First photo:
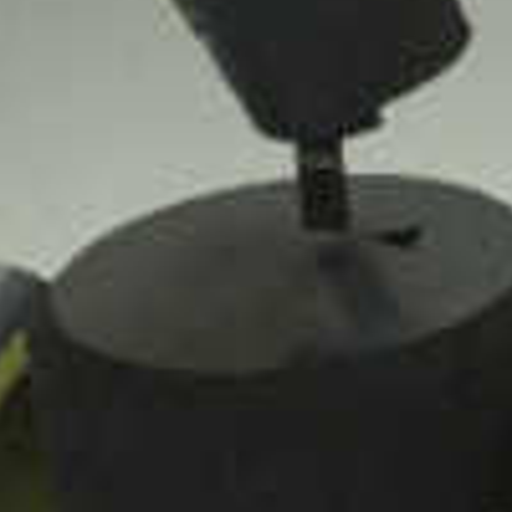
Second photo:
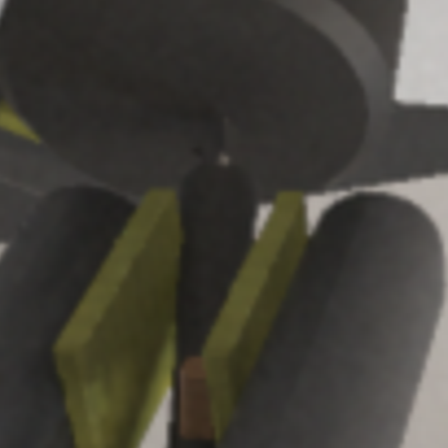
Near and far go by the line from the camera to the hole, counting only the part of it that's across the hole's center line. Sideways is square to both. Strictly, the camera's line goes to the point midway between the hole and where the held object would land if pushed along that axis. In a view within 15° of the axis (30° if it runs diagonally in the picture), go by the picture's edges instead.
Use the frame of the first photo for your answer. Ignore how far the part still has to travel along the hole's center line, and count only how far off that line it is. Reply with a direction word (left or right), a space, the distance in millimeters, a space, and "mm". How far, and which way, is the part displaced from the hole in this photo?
left 4 mm

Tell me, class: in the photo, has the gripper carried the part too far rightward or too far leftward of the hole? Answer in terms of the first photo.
It has carried it too far leftward.

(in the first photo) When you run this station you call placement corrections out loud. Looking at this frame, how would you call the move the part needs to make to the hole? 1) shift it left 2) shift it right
2
